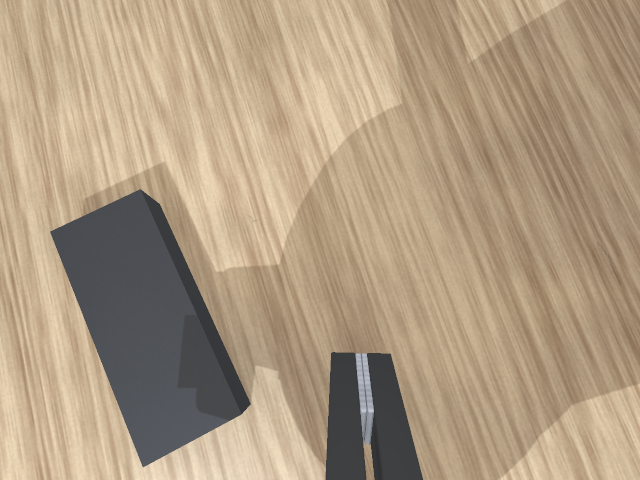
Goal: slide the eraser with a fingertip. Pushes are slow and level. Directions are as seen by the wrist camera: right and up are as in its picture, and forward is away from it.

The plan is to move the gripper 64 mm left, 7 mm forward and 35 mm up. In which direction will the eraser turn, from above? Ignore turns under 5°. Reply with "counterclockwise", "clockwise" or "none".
counterclockwise
